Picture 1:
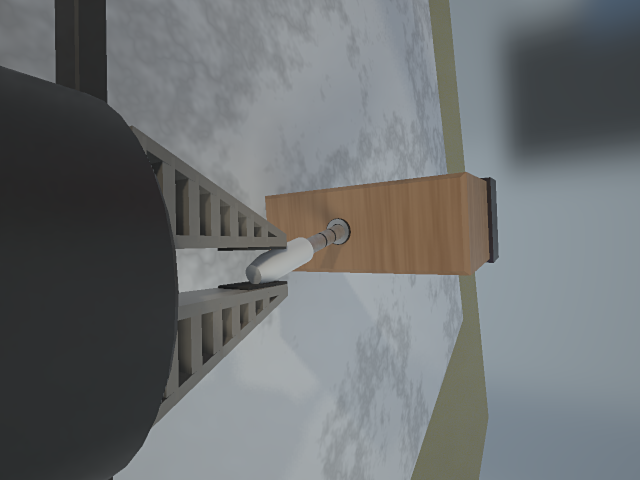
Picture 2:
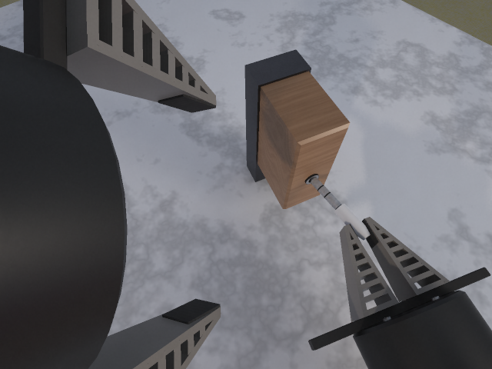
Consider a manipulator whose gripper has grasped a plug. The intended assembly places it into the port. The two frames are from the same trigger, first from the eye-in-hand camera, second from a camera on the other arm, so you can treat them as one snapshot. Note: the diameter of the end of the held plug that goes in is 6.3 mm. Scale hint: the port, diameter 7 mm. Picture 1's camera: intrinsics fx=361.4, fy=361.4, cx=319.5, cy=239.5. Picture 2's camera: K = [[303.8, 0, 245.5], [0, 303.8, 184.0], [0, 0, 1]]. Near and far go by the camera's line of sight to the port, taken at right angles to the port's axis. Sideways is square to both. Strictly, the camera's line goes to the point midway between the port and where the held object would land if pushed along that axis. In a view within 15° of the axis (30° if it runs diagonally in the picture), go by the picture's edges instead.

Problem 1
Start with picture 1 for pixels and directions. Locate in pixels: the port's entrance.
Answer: [337, 231]
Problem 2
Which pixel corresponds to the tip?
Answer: [339, 231]
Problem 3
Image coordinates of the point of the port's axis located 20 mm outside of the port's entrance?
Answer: [313, 234]
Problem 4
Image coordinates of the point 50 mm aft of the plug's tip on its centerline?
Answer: [269, 266]
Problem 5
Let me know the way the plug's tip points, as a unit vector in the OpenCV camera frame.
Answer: [0.51, -0.26, 0.82]
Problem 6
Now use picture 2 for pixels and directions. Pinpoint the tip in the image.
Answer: [312, 179]
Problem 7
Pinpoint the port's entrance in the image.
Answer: [312, 179]
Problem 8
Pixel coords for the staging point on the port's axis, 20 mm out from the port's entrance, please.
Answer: [325, 200]
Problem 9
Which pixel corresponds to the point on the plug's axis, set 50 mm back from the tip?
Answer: [358, 228]
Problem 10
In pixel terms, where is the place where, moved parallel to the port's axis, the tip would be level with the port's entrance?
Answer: [312, 178]
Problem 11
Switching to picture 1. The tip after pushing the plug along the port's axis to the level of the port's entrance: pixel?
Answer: [340, 231]
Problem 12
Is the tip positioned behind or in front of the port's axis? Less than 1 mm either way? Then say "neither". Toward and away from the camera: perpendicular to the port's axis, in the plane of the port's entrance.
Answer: In front
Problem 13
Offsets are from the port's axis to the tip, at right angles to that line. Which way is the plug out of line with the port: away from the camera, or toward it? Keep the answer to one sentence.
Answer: It is out of line toward the camera.
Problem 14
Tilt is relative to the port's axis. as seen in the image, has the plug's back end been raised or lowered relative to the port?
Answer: it's been lowered.
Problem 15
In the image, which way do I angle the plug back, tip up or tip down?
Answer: Tip down
